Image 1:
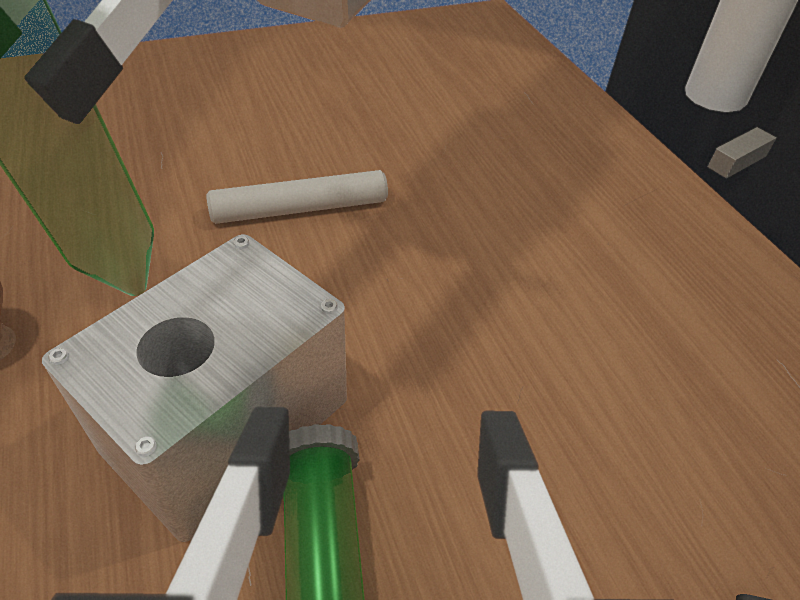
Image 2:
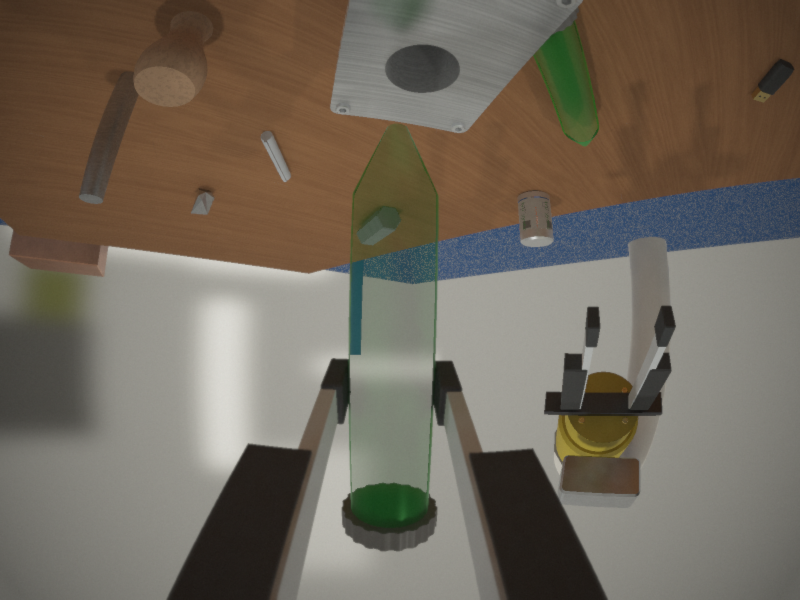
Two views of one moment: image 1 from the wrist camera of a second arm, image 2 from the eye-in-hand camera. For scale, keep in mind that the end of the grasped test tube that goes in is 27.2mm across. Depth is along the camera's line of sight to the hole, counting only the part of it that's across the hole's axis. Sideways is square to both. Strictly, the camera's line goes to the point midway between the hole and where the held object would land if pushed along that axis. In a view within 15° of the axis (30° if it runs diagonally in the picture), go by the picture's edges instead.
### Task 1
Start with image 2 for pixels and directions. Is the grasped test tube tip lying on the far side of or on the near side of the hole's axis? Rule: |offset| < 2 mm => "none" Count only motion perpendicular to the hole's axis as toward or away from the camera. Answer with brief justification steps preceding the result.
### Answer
Image 2: leading end at (397, 128), hole at (422, 70)
Image 1: leading end at (136, 288), hole at (175, 345)
Let g be the gap along the axis, d the offset away from image 2's camera, and s the offset to the right in image 2
s ≈ -8.7 mm
In image 2 it looks 19.9 mm out along the axis: 0.72 g + 0.69 d + 0.03 s = 19.9
In image 1 it looks 22.8 mm out along the axis: 0.65 g - 0.47 d - 0.6 s = 22.8
Solving: g = 27.5 mm, d = 0.6 mm
=> none
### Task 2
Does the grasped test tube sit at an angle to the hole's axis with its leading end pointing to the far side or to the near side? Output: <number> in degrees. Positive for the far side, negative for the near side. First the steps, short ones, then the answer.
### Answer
If it were straight, the grasped test tube would be seen about 56° from end-on
It's seen about 63° from end-on
Its rear end leans 63 - 56 = 7° to the far side, so its leading end points to the near side
=> -7
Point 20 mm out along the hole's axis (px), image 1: (163, 310)
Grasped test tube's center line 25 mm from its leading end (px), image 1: (108, 238)
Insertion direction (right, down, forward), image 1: [-0.05, 0.67, 0.74]
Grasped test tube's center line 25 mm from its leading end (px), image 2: (395, 197)
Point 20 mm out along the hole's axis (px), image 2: (423, 110)
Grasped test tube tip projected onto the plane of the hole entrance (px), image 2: (398, 71)
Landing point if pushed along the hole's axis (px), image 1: (155, 338)
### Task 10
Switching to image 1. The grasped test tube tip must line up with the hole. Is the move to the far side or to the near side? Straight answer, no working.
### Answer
Near side
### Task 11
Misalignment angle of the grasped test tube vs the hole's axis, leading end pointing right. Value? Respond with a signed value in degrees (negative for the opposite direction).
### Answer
+6
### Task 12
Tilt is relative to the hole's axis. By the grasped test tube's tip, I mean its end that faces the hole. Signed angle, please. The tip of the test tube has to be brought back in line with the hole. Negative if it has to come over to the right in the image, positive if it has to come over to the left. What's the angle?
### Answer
6°
